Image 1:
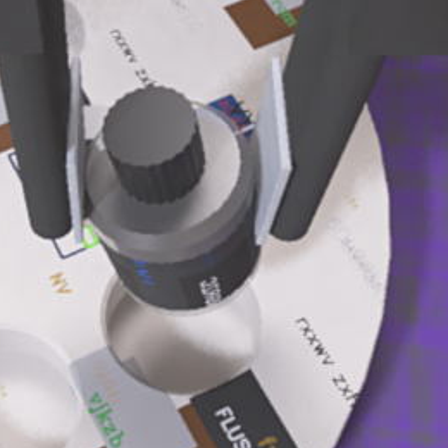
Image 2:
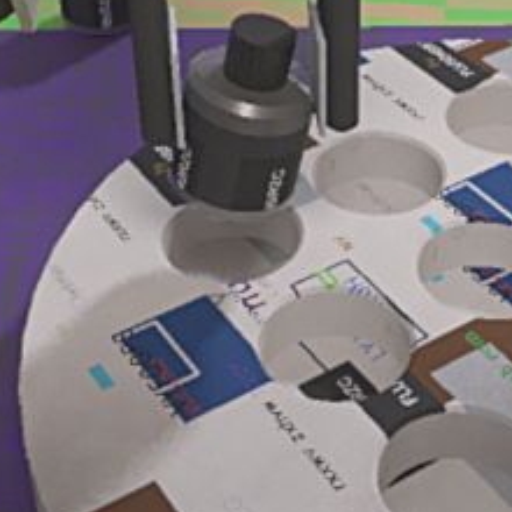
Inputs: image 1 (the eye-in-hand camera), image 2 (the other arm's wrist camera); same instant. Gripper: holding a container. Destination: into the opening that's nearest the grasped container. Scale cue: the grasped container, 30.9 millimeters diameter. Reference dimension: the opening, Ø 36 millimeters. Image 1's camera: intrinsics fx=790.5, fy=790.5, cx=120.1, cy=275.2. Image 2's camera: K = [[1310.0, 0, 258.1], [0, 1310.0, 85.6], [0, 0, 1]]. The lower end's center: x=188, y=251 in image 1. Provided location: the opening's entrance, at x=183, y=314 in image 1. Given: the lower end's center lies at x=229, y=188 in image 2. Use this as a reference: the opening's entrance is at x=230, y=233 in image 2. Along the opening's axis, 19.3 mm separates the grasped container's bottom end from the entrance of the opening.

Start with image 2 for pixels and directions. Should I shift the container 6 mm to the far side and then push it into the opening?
No. Swing the container's back end 12.6 degrees left, pivoting on its lower end. Then make that move, and push it straight in.
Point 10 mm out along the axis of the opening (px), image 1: x=187, y=296
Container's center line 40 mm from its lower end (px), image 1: x=154, y=144
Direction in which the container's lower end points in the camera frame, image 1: [0.22, 0.42, 0.88]
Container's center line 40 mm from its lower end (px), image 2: x=259, y=50
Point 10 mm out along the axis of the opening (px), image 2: x=228, y=203
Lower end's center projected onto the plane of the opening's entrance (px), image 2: x=232, y=249
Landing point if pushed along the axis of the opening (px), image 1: x=181, y=289
